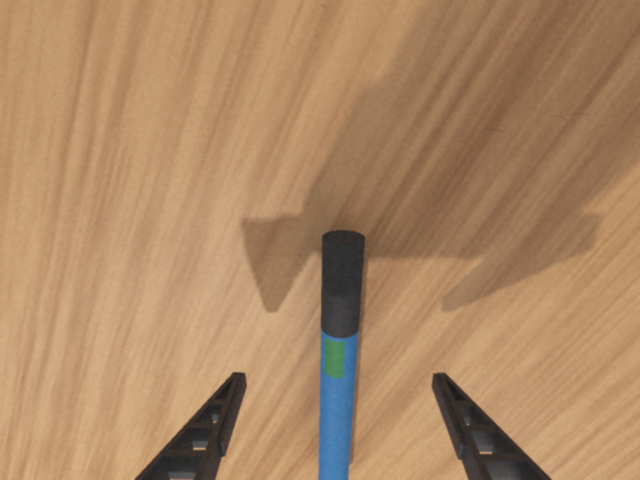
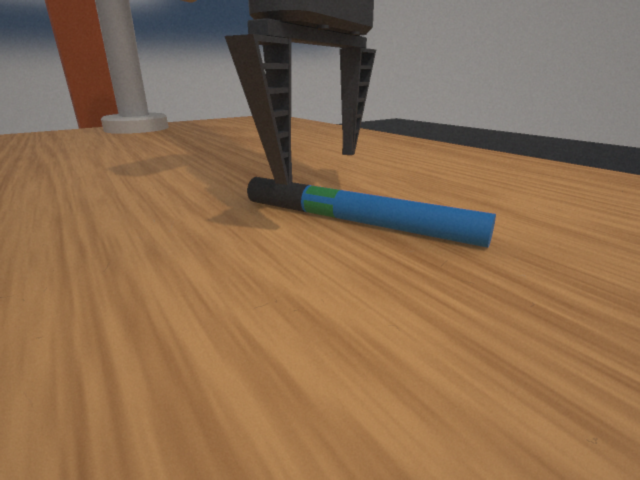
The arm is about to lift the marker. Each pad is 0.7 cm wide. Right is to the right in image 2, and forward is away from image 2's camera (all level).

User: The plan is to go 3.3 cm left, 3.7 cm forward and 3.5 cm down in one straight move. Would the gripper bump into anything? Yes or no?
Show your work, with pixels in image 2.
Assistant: Path of the gripper's tip: (320, 166) to (273, 205)
Height above the table: 2.8 cm to -0.6 cm
After 5.0 cm, a finger hits the table at (303, 185).
Answer: Yes
